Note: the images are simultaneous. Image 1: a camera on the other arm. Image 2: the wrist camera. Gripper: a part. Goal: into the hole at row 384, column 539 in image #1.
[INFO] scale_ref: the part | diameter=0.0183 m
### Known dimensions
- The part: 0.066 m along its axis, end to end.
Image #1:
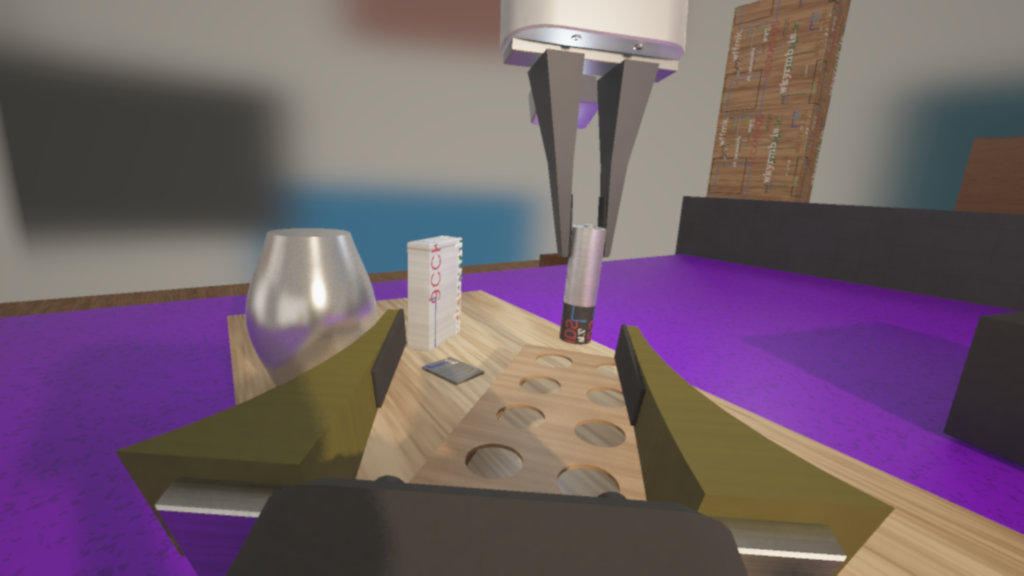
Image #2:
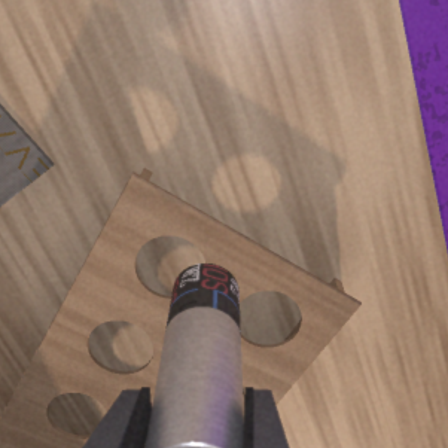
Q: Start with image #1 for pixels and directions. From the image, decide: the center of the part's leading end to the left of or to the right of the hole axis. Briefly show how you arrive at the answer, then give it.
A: Leading end at x=574, y=339, hole at x=539, y=384
Gap along the axis ≈ 12.6 mm
Pushed straight in, it lands at x=572, y=359
Its miss has a component of 30.9 px to the right
Scale that way ≈ 1.84 px/mm
Offset = 30.9 / 1.84 = 16.8 mm
Answer: right

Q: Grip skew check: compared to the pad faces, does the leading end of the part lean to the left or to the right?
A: left

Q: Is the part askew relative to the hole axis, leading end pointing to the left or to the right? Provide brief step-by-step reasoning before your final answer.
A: Leading end at x=574, y=339
50 mm back along its center line: x=586, y=254
If it were straight, that would be at x=582, y=254
The difference has a component of 3.6 px to the right
At about 1.83 px/mm, that's 3.6 / 1.83 = 2.0 mm
Its rear end leans asin(2.0 / 50) = 2° that way, so its leading end points to the left
Answer: left

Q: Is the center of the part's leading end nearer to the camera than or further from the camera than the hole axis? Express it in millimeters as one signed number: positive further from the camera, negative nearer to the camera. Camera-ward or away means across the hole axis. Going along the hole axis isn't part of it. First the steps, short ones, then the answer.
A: Image #1: leading end at x=574, y=339, hole at x=539, y=384
Image #2: leading end at x=206, y=291, hole at x=120, y=348
Let g be the gap along the axis, d the offset away from image #1's camera, and s the offset to the right in image #1
s ≈ 16.8 mm
In image #1 it looks 27.0 mm out along the axis: 0.9 g + 0.43 d - 0.02 s = 27.0
In image #2 it looks -21.6 mm out along the axis: 0.62 g - 0.79 d = -21.6
Solving: g = 12.6 mm, d = 37.2 mm
Answer: 37.2
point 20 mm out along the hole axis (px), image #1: x=542, y=347
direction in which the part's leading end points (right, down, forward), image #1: [-0.09, 0.97, 0.23]
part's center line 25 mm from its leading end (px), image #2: x=202, y=345
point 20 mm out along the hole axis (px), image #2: x=105, y=389
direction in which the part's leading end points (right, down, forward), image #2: [-0.04, -0.48, 0.87]
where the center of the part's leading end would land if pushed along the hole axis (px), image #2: x=209, y=270
